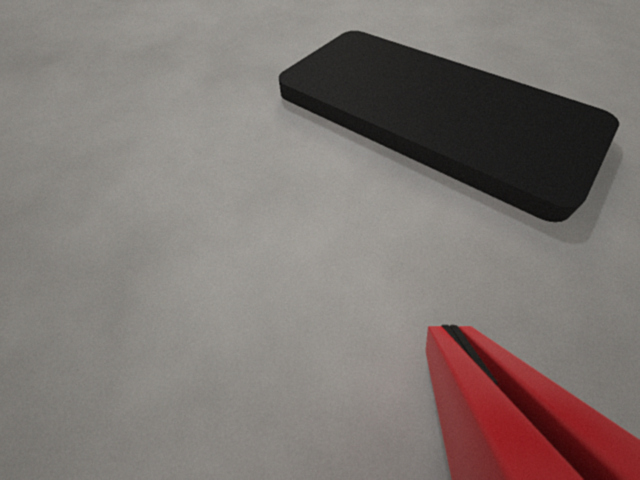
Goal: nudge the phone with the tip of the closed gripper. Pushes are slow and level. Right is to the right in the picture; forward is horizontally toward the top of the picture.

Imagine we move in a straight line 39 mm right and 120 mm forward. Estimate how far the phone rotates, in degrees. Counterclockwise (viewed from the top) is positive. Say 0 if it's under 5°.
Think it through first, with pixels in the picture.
The push goes from [447, 337] to [471, 106].
In the picture, it goes mostly up.
The center of mass is at [431, 104].
The push's line passes right of the center of mass.
Pushing up, right of the center of mass, turns it counterclockwise.
Answer: 27

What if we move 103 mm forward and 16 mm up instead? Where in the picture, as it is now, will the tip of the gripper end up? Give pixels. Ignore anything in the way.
[406, 98]
